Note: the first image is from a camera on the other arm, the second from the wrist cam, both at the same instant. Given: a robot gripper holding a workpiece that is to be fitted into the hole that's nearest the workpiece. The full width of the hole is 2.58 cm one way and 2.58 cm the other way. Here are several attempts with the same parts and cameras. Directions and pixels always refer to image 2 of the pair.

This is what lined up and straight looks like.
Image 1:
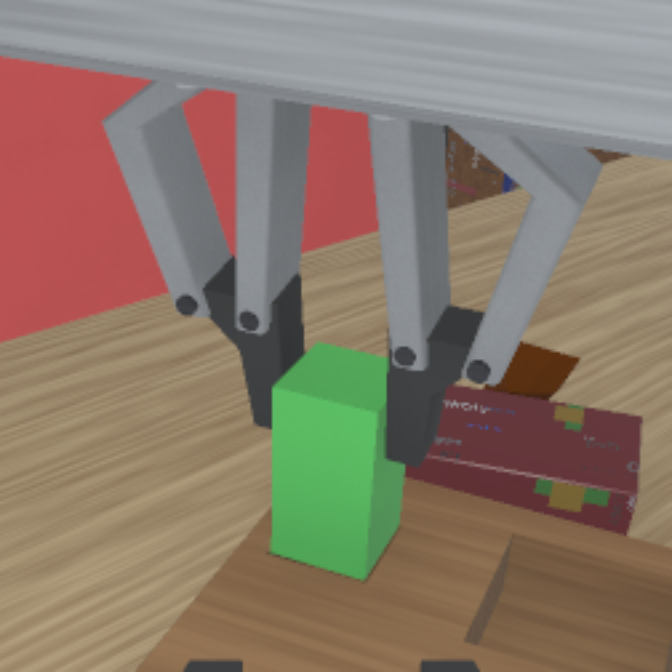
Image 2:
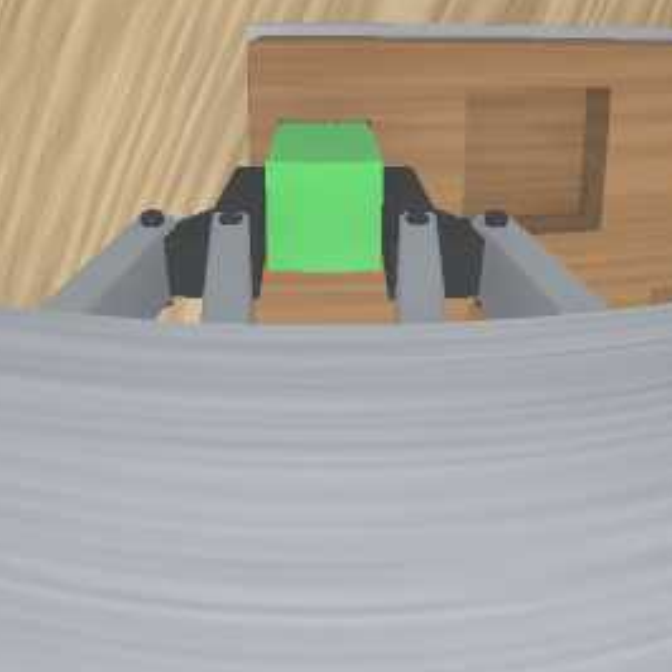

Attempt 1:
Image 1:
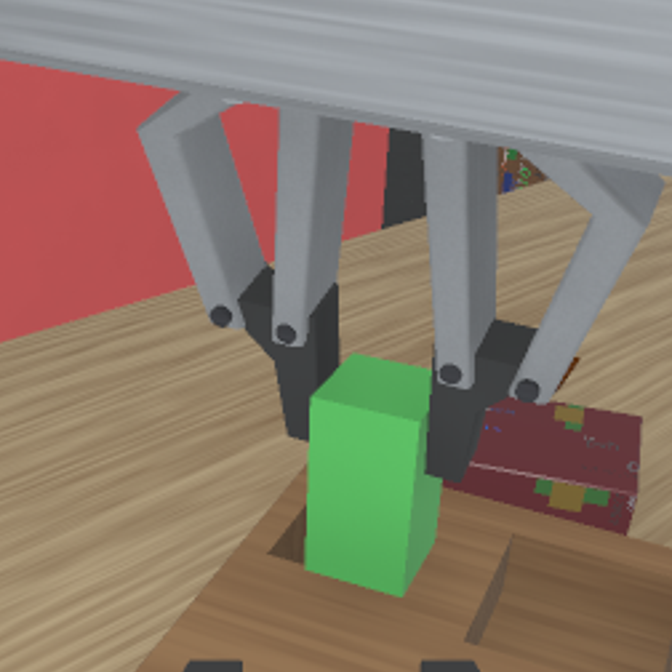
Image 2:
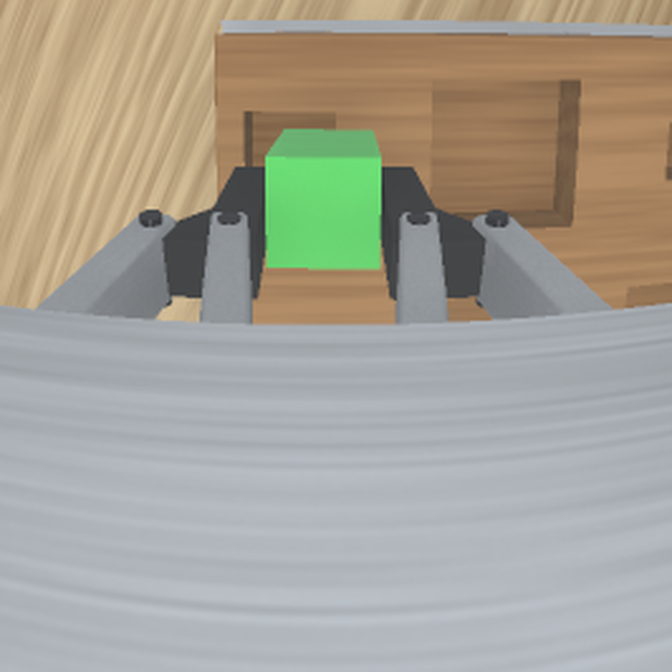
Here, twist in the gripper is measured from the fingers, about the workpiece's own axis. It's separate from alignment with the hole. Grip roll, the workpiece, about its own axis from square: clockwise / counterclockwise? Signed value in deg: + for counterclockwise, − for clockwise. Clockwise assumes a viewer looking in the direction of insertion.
0
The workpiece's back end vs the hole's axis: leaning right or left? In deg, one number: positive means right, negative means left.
-1
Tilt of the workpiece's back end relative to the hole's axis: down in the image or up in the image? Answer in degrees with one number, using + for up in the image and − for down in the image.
2
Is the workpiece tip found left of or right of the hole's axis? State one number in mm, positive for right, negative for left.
11
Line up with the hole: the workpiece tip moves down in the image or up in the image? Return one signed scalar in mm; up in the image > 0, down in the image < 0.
4
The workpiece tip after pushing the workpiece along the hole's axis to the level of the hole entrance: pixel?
(328, 171)

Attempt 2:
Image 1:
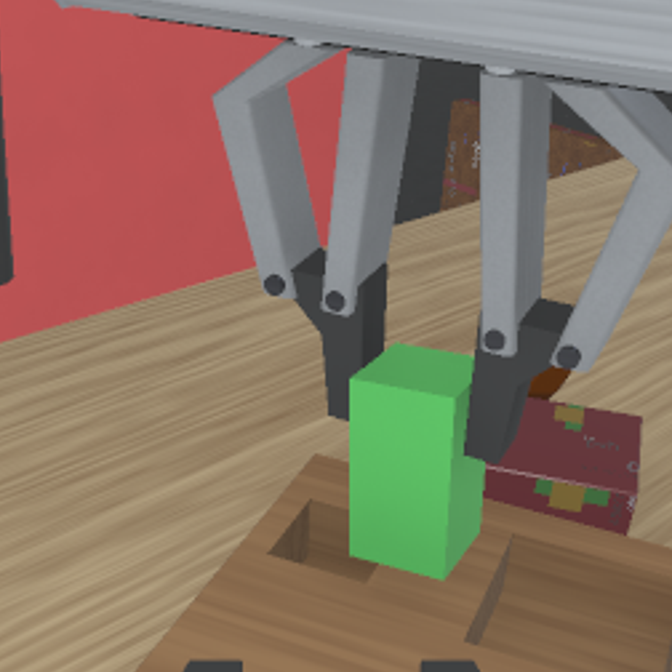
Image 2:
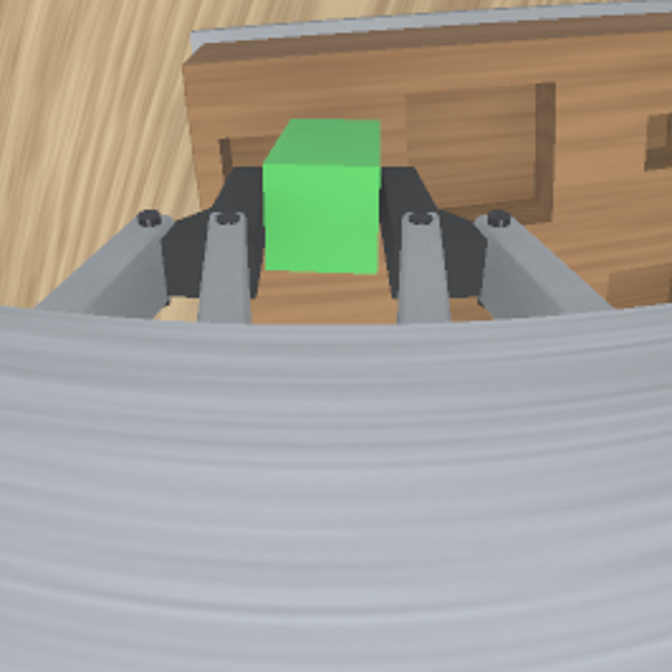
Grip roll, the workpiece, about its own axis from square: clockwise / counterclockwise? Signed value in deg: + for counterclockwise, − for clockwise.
0
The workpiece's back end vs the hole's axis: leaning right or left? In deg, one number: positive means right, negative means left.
-5
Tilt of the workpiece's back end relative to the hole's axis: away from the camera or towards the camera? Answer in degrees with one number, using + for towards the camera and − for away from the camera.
4
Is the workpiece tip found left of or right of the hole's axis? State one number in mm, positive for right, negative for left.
18
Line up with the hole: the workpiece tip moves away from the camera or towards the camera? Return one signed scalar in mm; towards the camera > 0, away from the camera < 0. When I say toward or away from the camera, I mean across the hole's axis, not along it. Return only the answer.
-7
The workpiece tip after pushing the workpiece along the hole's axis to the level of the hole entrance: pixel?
(335, 159)
